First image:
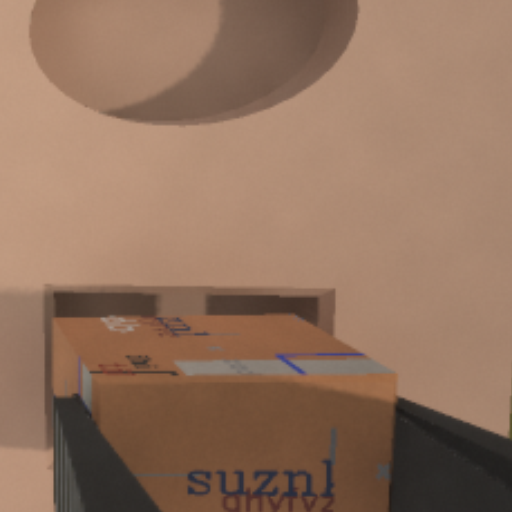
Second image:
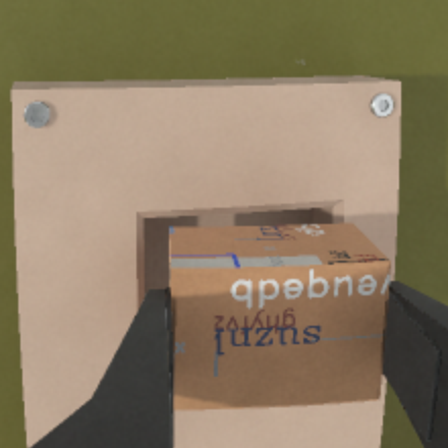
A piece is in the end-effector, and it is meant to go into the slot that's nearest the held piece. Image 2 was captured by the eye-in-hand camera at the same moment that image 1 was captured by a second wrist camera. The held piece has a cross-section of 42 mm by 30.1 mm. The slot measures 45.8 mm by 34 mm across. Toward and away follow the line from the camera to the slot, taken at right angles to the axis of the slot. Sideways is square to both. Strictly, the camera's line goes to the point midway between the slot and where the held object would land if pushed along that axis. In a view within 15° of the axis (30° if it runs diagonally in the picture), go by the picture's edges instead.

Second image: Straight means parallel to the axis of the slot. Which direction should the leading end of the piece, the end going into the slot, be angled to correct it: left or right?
left
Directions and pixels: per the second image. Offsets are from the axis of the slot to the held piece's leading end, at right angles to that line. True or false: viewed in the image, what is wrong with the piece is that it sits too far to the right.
True
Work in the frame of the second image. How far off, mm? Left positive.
-2.9 mm
